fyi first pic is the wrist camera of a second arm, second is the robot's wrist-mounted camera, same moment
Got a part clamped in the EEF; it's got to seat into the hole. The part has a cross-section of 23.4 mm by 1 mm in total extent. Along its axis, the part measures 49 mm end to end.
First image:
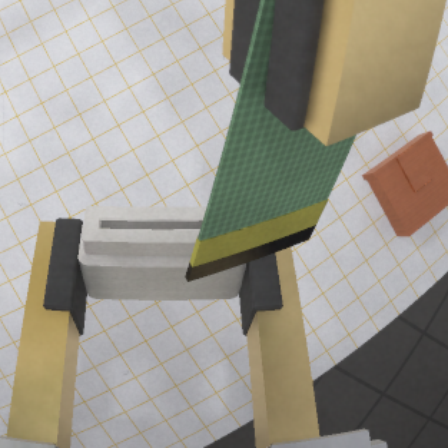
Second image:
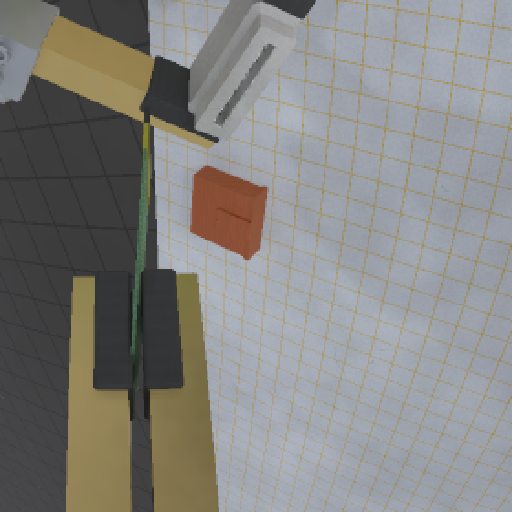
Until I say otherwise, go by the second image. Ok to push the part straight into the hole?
Not yet. Swing the part's tail end 9.5° toward the viewer, pivoting on its leading end. Roll it 23.6° clockwise, as seen from its tail end. Shift the part 19.8 mm to the right and 6.2 mm toward the viewer. Then slide it straight in.
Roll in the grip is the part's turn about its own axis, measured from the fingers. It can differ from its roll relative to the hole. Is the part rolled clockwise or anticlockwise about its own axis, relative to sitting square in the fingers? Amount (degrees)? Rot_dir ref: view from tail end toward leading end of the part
0.7° anticlockwise
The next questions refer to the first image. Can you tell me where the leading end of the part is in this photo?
(251, 258)
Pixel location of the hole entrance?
(163, 224)
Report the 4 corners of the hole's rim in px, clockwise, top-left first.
(100, 219), (225, 219), (226, 227), (99, 227)
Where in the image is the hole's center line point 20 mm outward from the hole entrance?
(163, 155)
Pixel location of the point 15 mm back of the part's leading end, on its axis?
(277, 195)
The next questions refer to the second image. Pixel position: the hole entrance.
(243, 87)
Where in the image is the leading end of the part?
(147, 142)
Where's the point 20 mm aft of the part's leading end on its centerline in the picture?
(143, 226)
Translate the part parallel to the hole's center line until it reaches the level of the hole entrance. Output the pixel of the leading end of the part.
(151, 107)
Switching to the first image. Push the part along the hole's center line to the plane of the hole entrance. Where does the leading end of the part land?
(242, 290)
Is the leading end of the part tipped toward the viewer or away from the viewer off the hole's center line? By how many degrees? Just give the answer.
6.7° toward
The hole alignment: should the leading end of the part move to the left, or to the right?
Left
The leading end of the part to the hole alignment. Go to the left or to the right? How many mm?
16.0 mm left
